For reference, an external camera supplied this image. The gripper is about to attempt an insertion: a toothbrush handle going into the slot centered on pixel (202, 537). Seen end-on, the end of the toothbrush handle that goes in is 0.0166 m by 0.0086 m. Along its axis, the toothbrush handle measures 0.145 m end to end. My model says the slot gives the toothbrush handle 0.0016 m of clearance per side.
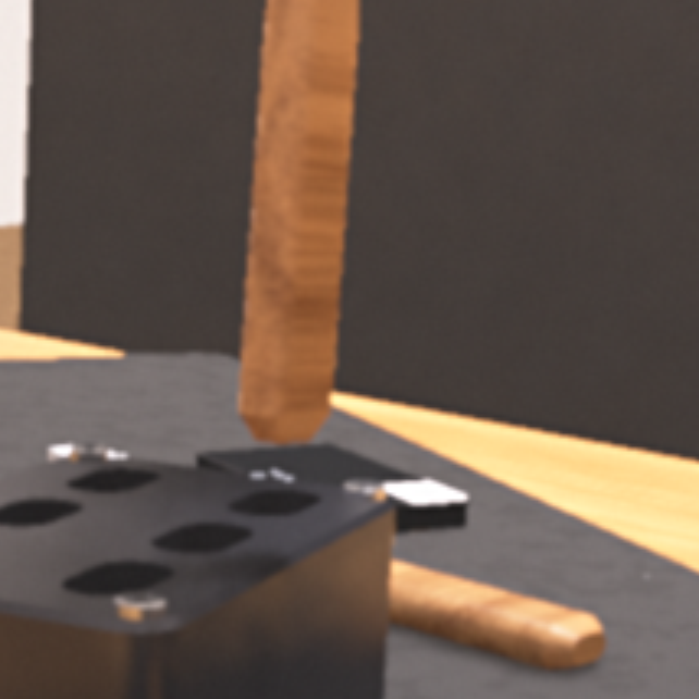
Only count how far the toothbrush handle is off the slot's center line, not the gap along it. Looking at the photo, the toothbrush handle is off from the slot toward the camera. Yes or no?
Yes
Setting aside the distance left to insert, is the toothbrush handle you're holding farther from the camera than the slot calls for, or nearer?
Nearer
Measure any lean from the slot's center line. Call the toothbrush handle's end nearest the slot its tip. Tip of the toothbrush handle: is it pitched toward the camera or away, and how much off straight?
Toward, 5°
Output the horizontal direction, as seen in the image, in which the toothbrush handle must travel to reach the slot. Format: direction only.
left
